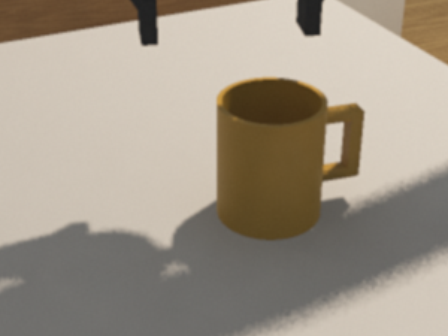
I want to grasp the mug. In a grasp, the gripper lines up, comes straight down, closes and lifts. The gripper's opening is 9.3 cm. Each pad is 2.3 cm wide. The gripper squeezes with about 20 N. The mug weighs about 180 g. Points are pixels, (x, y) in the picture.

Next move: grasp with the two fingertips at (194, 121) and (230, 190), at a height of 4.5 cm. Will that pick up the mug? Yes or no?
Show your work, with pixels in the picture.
Way in: clear.
The fingers overlap it by 3.8 cm from their tips.
They meet a corner or a slope.
That's too steep for friction to hold.
Answer: No
